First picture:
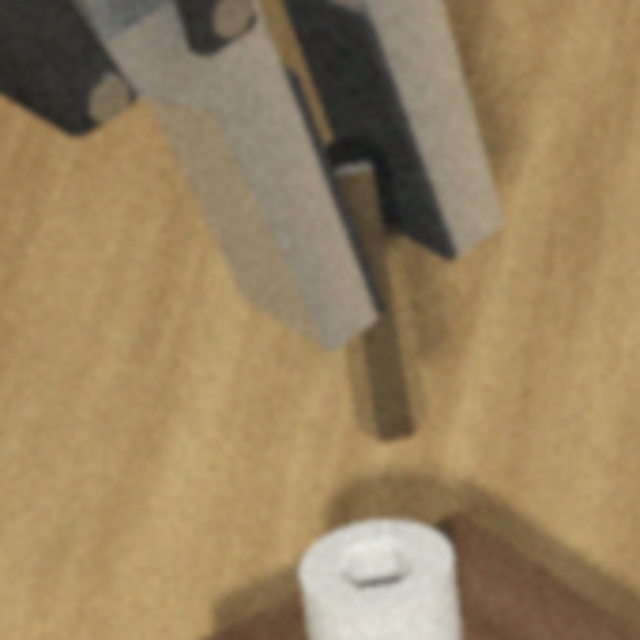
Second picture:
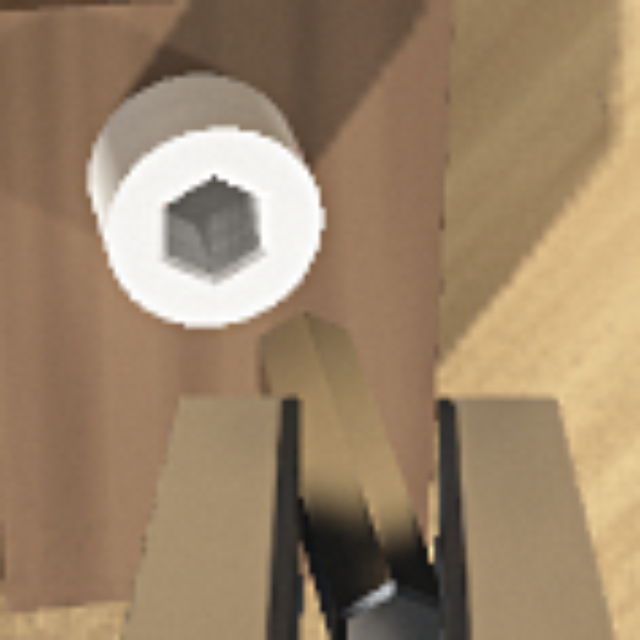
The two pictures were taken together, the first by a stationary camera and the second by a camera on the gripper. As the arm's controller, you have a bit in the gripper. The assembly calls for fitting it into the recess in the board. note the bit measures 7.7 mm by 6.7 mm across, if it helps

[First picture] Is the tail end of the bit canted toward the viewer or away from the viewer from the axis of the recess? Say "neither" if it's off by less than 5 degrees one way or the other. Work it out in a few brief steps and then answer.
If it were straight, the bit would be seen about 57° from end-on
It's seen about 56° from end-on
Its tail end leans 57 - 56 = 1° toward the viewer, so its tip points away from the viewer
Final answer: neither

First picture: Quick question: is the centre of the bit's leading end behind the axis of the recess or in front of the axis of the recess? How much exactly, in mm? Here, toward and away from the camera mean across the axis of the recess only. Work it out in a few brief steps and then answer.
The first picture: tip at (393,425), recess at (376,564)
The second picture: tip at (302,354), recess at (215,228)
Let g be the gap along the axis, d the offset away from the first picture's camera, and s the offset to the right in the first picture
s ≈ 3.7 mm
In the first picture it looks 14.5 mm out along the axis: 0.82 g + 0.57 d = 14.5
In the second picture it looks 10.6 mm out along the axis: 0.48 g - 0.57 d + 0.67 s = 10.6
Solving: g = 17.4 mm, d = 0.4 mm
Final answer: 0.4 mm behind

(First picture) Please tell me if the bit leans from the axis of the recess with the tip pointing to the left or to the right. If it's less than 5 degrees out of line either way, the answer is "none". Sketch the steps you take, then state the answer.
Tip at (393,425)
30 mm back along its center line: (355,189)
If it were straight, that would be at (364,184)
The difference has a component of 9.4 px to the left
At about 9.65 px/mm, that's 9.4 / 9.65 = 1.0 mm
Its tail end leans asin(1.0 / 30) = 2° that way, so its tip points to the right
Final answer: none

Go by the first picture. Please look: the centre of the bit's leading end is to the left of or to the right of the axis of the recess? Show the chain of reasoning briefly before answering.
Tip at (393,425), recess at (376,564)
Gap along the axis ≈ 17.4 mm
Pushed straight in, it lands at (409,557)
Its miss has a component of 33.6 px to the right
Scale that way ≈ 9.15 px/mm
Offset = 33.6 / 9.15 = 3.7 mm
Final answer: right
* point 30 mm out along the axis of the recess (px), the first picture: (347,332)
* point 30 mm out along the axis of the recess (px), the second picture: (290,430)
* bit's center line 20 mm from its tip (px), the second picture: (350,507)
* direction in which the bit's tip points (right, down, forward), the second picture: [-0.18, -0.43, 0.88]
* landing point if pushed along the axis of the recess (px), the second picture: (257,244)

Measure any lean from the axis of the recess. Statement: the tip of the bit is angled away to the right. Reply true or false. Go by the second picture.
true

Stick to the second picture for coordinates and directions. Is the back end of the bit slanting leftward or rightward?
It slants leftward.
